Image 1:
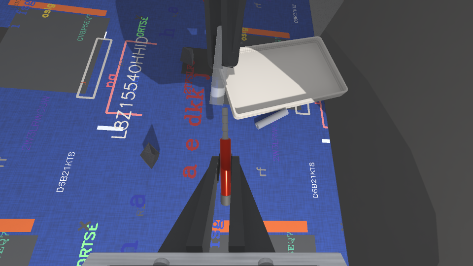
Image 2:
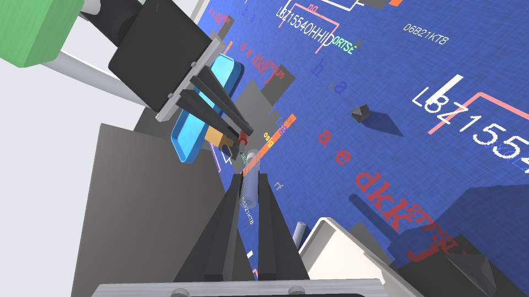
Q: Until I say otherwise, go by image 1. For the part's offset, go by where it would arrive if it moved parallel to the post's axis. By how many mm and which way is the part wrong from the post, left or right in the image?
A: 5.7 mm left
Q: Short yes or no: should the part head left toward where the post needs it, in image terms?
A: No
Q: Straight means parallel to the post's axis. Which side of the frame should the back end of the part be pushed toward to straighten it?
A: Left
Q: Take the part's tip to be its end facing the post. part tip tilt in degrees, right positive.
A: -8
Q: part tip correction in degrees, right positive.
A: 8
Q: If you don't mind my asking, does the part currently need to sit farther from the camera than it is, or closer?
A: closer
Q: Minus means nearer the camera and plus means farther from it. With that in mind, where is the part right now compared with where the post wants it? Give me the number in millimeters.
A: +7.8 mm
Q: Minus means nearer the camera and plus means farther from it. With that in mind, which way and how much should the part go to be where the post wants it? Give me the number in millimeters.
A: -7.8 mm
